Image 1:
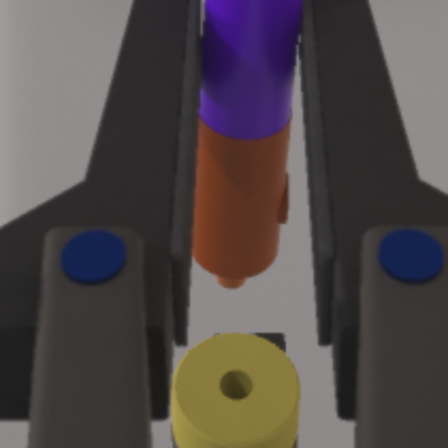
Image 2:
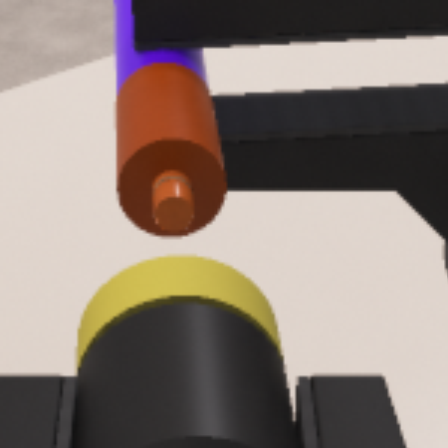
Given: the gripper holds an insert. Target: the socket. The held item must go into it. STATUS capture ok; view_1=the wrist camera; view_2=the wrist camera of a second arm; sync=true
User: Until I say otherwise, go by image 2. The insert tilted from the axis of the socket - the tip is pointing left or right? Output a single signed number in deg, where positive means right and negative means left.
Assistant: 0
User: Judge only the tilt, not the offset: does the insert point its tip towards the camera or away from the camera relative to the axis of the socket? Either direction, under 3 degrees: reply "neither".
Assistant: neither
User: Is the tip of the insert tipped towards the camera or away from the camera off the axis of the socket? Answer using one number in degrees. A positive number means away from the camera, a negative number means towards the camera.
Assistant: -2
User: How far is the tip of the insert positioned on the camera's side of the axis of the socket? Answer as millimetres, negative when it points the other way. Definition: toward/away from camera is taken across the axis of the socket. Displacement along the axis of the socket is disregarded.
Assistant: 0.9
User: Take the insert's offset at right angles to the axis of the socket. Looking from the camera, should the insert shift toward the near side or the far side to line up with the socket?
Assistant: Far side
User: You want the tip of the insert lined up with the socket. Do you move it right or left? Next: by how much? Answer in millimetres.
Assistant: 0.6 mm left
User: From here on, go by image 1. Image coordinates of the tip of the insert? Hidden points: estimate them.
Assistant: [231, 277]
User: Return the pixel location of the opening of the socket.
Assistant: [236, 384]
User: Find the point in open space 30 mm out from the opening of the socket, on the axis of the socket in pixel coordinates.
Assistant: [241, 197]
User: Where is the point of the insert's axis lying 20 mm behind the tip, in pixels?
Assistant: [242, 140]
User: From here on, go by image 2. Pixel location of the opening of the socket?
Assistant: [177, 339]
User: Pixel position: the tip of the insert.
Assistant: [174, 214]
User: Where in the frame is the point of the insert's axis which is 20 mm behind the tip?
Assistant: [165, 124]
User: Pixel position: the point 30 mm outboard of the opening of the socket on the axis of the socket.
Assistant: [163, 164]
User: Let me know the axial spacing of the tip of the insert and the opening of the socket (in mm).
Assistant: 18.6
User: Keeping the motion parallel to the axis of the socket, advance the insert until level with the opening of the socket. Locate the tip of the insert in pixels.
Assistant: [184, 329]
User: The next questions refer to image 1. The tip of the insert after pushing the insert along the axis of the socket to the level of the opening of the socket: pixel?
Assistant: [228, 388]
